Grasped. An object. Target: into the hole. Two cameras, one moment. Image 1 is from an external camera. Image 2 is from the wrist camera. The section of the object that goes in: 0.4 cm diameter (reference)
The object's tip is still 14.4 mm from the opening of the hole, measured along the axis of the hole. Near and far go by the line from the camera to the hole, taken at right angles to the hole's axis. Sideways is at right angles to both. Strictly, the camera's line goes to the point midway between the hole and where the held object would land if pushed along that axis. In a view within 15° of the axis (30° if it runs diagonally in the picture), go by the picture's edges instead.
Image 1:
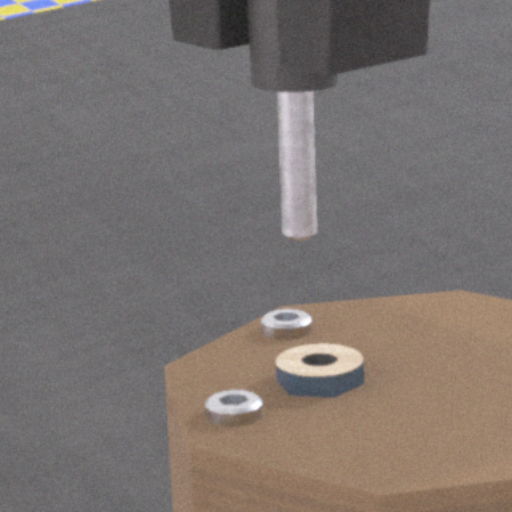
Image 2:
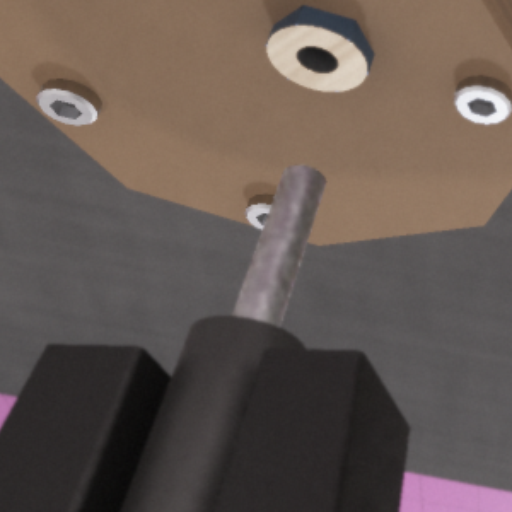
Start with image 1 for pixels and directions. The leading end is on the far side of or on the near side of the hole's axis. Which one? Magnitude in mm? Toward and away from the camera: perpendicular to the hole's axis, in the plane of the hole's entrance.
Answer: Far side, 2 mm
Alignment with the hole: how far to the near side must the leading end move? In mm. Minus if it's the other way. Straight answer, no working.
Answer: 2
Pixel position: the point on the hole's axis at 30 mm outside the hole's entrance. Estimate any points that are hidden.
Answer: [312, 107]
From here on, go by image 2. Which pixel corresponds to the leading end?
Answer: [306, 172]
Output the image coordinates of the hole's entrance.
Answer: [317, 59]
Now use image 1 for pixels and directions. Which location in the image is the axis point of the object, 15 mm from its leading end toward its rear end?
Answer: [295, 108]
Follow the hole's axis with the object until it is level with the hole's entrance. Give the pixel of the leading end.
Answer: [303, 353]
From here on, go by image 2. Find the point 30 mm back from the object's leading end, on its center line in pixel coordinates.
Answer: [202, 481]
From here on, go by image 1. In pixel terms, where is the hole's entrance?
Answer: [319, 359]
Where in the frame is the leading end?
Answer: [299, 236]
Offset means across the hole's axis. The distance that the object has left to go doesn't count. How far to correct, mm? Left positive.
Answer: -2 mm
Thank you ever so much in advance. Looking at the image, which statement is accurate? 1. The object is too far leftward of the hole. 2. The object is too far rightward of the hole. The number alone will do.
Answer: 1
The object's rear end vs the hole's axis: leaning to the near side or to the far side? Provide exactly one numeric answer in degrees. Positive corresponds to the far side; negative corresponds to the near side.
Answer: 0
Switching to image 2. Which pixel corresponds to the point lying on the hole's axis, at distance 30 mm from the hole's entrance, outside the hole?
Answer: [226, 318]
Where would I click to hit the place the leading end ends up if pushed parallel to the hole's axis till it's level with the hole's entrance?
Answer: [344, 60]
